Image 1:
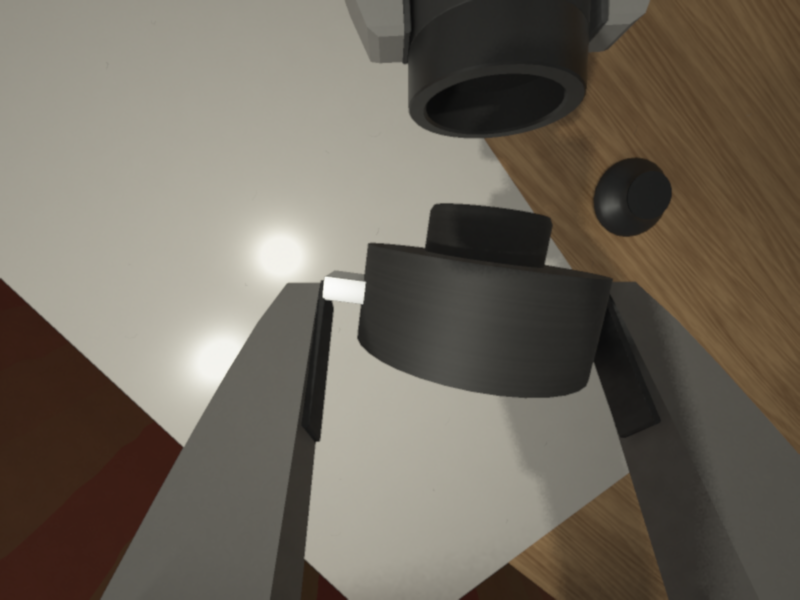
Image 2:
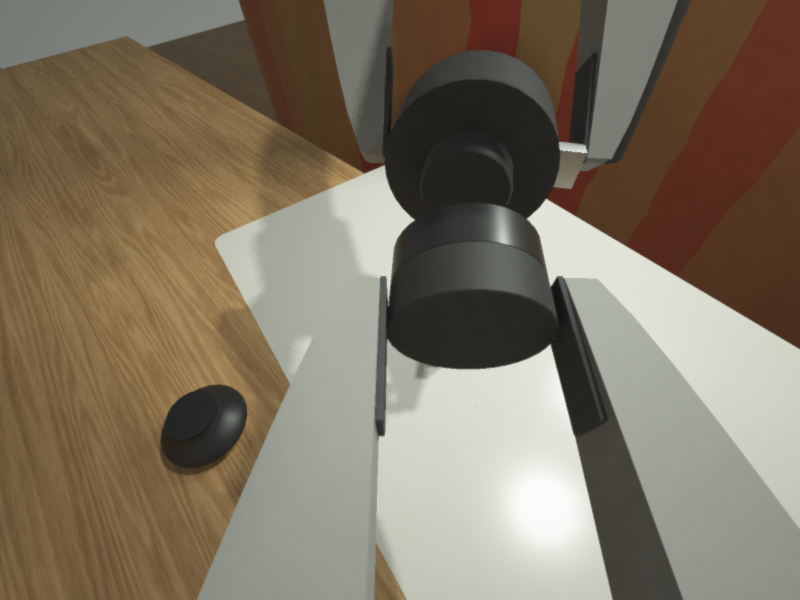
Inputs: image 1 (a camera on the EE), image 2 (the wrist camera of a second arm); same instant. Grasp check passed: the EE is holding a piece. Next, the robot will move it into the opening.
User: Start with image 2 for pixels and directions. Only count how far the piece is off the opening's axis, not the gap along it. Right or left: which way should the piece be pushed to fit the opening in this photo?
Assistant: It should be pushed to the left.
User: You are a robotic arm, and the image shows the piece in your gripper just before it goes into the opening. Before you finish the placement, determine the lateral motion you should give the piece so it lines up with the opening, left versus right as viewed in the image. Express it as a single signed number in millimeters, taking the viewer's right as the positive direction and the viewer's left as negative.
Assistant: -1.0 mm
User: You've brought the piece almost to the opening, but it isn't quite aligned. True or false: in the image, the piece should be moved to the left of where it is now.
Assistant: True
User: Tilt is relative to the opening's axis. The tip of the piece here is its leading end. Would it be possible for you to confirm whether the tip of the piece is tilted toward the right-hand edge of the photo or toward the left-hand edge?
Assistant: It is tilted toward the left-hand edge.
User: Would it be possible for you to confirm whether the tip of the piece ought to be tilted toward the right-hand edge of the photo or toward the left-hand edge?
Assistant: It ought to be tilted toward the right-hand edge.
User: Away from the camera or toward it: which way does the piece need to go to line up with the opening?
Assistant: away
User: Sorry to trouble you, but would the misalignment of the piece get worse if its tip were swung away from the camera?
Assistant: No
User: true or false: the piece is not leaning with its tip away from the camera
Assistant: true
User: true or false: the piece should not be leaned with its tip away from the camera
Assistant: false
